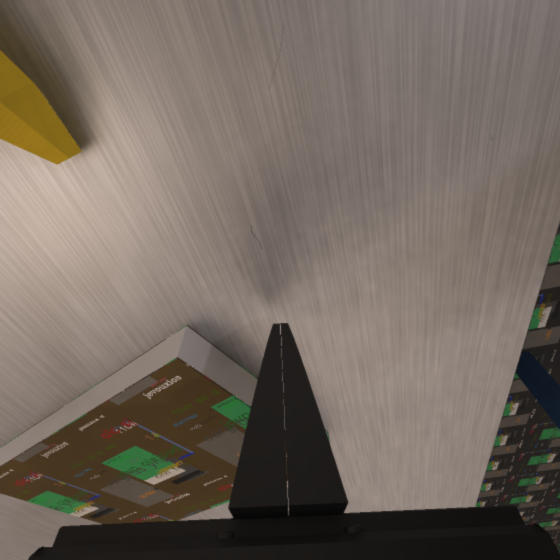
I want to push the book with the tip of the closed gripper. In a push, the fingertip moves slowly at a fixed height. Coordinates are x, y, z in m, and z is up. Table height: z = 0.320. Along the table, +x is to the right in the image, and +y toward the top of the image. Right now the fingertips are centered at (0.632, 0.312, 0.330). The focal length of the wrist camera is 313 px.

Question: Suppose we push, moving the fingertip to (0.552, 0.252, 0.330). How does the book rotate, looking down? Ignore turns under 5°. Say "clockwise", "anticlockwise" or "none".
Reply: anticlockwise

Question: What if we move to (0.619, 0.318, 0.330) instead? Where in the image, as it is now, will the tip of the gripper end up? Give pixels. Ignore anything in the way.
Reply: (252, 320)

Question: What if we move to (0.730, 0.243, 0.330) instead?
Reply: (439, 408)

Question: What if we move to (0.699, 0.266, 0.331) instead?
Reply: (399, 387)

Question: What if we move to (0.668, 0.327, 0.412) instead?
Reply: (438, 528)

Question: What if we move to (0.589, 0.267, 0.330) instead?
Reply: (202, 389)
